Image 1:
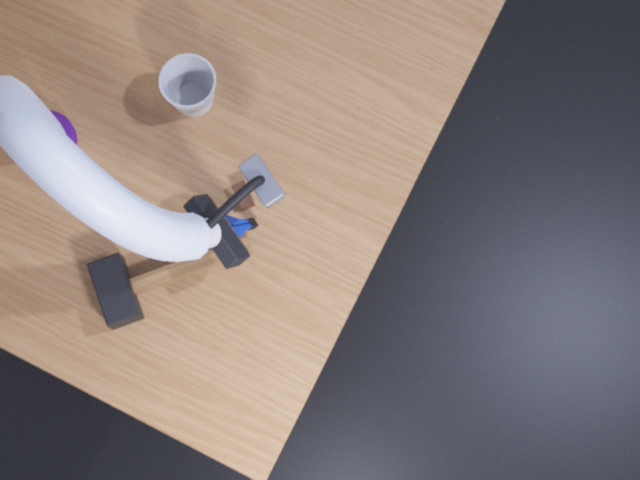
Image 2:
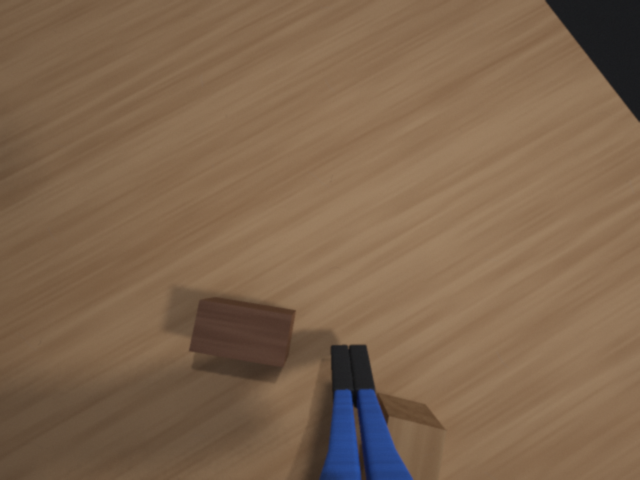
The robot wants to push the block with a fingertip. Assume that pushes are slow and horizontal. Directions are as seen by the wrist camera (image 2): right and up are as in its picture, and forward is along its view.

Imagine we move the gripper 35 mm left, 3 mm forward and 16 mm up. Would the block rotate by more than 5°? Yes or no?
Yes
